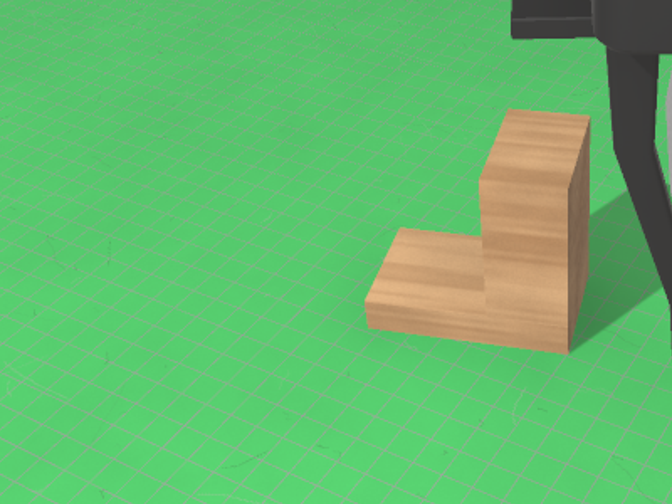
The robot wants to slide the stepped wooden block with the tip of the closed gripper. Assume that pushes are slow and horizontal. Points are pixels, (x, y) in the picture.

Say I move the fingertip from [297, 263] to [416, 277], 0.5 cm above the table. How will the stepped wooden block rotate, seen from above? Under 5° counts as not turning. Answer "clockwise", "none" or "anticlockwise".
none
